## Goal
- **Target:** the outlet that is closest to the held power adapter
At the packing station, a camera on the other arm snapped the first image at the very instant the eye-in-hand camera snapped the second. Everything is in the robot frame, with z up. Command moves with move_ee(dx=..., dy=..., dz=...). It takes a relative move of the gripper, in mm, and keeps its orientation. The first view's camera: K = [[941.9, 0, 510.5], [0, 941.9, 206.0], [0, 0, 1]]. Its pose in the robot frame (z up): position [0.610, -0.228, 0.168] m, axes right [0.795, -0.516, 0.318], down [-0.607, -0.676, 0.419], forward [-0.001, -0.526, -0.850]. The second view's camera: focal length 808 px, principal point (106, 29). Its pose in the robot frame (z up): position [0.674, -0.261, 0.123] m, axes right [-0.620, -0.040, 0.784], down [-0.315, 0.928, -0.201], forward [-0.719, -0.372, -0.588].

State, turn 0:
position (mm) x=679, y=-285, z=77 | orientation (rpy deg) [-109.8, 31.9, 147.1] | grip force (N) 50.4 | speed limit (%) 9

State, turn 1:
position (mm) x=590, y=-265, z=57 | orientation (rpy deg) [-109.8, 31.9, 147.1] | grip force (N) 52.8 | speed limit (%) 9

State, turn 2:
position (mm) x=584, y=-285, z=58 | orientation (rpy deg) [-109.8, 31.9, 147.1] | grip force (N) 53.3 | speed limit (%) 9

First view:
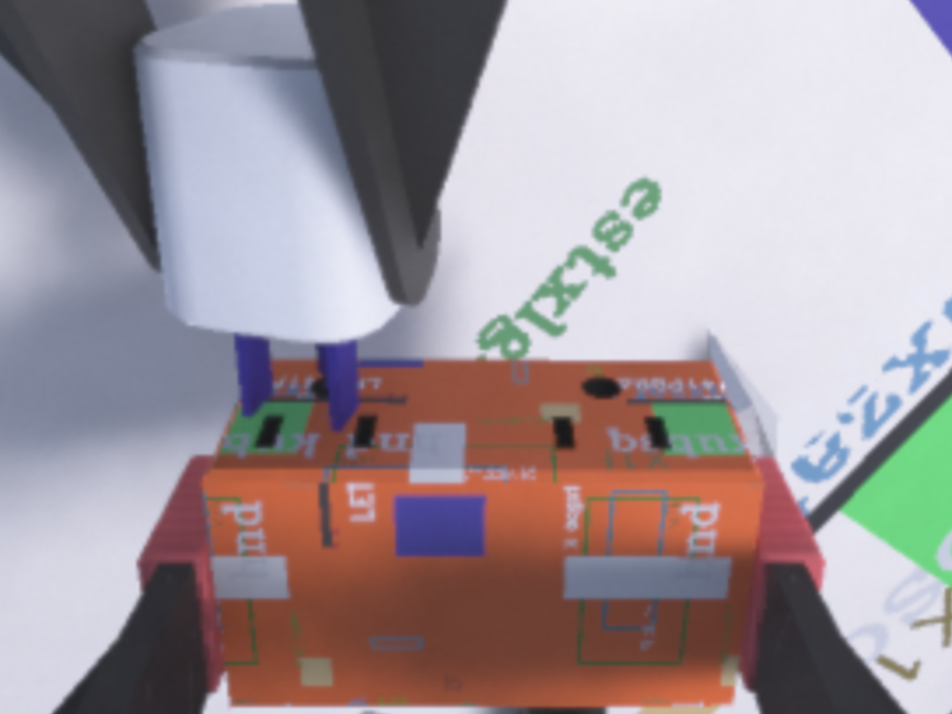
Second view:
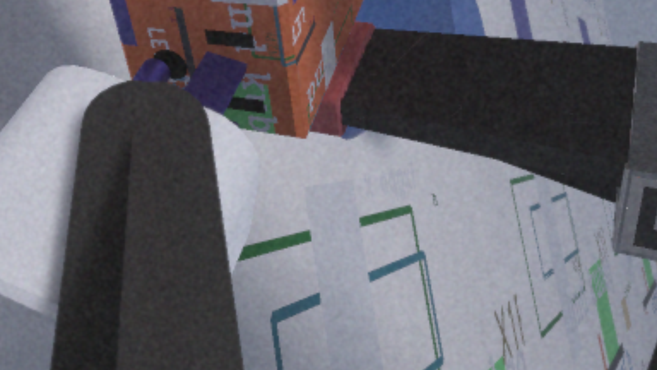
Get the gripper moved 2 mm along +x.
move_ee(dx=2, dy=0, dz=0)

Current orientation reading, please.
[-109.8, 31.9, 147.1]
